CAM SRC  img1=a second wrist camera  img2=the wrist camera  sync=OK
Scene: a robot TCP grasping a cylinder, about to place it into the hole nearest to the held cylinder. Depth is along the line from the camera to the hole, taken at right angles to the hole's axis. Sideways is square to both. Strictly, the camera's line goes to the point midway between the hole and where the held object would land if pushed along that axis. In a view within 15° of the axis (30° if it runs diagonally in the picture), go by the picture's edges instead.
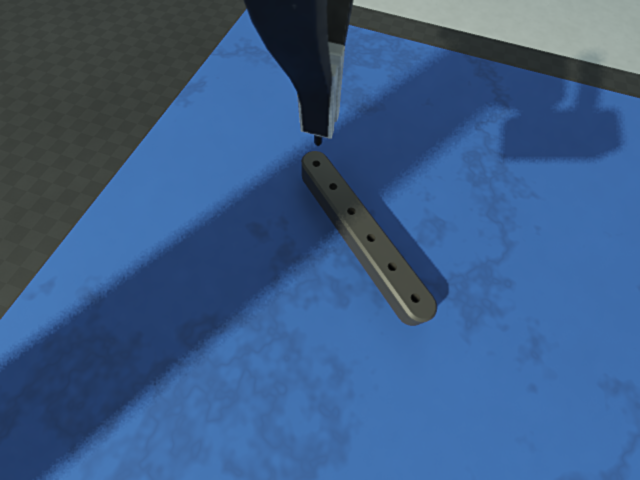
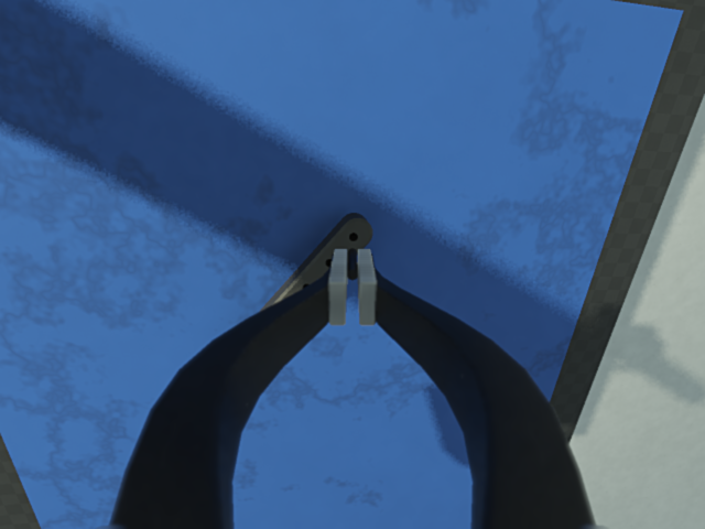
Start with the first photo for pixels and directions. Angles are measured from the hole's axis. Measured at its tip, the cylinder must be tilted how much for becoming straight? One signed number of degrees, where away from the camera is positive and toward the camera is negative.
-6.9°

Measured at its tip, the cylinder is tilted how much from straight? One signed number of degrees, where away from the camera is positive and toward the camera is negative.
+6.9°

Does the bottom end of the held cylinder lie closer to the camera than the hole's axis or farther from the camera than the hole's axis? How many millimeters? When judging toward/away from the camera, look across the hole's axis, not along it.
3 mm closer
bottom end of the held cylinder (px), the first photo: (318,144)
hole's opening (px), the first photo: (316,163)
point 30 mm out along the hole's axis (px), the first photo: (317,126)
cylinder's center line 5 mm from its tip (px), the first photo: (318,139)
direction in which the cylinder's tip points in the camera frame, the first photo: [0.00, 0.29, 0.96]
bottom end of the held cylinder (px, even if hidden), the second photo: (352,250)
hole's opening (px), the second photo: (353,237)
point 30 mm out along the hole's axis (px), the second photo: (361,254)
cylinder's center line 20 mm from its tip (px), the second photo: (352,265)
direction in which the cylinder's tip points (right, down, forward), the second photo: [0.00, -0.34, 0.94]
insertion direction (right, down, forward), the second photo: [-0.13, -0.35, 0.93]
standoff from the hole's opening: 20 mm
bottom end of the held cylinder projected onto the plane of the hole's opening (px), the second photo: (347,239)
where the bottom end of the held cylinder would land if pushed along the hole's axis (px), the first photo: (317,168)

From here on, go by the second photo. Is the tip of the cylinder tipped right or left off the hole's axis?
right

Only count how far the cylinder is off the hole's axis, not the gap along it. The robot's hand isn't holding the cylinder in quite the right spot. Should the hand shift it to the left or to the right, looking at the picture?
It should shift it to the right.

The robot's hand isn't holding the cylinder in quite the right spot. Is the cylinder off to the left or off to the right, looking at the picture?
It's off to the left.
